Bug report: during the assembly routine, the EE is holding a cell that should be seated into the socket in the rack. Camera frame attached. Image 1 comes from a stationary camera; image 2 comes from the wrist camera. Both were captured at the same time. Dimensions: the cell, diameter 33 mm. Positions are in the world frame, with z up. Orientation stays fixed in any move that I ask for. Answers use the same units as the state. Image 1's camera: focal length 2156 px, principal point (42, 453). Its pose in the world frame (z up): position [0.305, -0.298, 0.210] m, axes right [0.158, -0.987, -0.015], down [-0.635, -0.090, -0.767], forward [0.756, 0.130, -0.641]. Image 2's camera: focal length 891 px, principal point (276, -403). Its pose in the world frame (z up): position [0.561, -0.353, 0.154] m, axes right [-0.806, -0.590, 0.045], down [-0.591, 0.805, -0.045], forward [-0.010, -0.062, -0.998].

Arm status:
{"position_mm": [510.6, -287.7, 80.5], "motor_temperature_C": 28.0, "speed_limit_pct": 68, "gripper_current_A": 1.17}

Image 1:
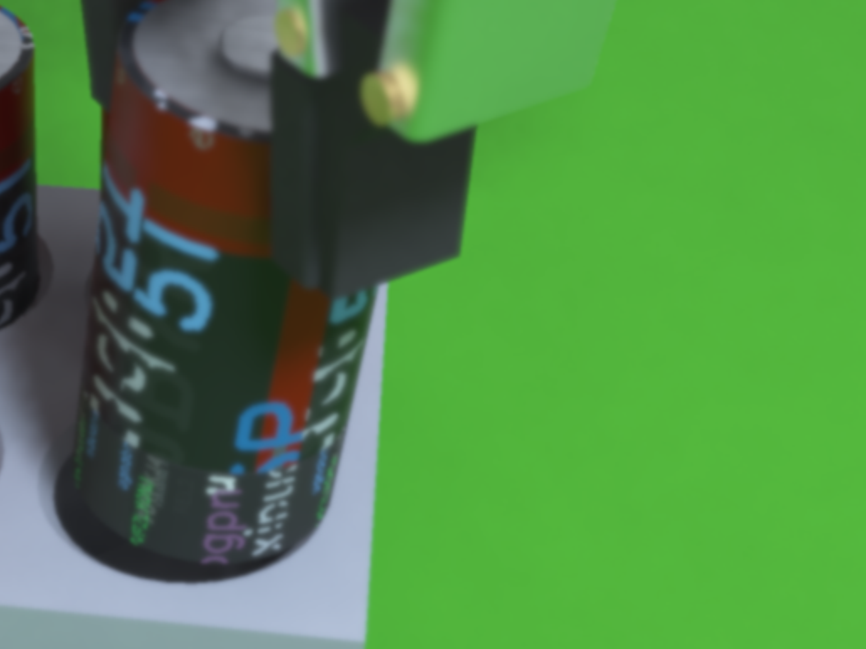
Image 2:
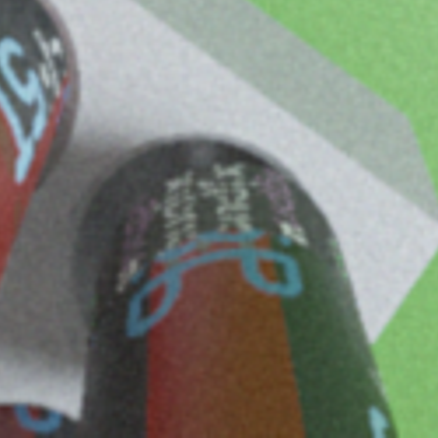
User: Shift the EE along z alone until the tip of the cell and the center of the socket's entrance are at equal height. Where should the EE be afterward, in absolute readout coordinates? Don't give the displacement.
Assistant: [510.6, -287.7, 75.8]
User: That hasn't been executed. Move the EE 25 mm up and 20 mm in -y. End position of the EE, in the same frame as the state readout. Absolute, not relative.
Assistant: [510.6, -307.7, 105.5]
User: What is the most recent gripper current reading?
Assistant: 1.17 A
